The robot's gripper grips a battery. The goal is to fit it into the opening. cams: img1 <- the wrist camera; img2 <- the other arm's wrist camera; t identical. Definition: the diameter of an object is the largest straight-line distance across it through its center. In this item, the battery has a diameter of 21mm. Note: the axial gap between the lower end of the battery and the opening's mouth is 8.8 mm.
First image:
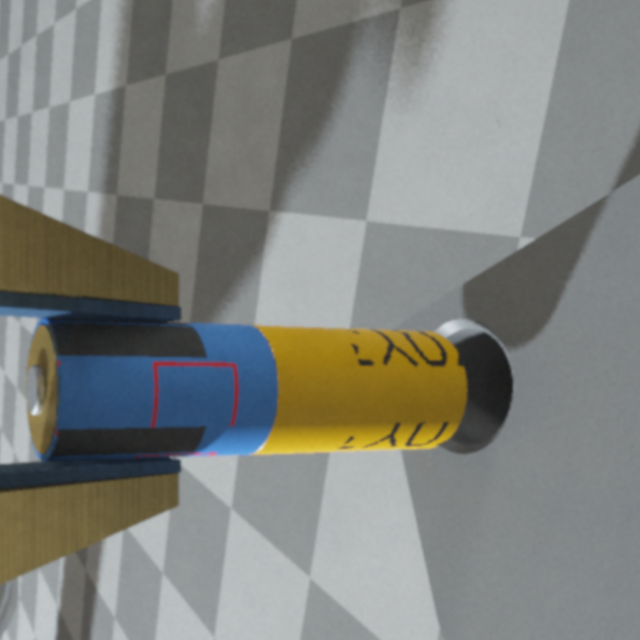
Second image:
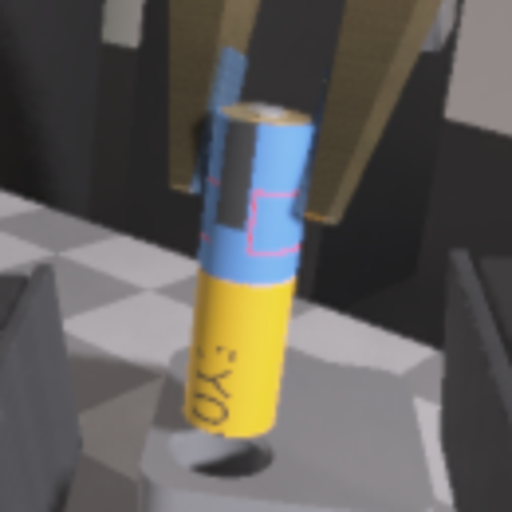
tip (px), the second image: (228,415)
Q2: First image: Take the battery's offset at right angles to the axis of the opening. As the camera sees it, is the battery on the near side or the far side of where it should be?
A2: the near side
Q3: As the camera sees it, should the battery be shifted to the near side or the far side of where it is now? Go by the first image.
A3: the far side
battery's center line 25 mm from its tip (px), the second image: (241,316)
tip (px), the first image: (425,389)
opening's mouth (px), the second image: (221,449)
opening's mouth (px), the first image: (459,386)
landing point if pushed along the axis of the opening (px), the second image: (224,448)
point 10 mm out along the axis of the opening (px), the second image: (225,412)
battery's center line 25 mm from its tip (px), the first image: (305,389)
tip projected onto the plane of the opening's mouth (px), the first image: (463,389)
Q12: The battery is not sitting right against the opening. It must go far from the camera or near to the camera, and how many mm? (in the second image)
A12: Near to the camera, by 0.7 mm.
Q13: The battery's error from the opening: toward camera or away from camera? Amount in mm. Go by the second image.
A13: Away from camera, 0.7 mm.
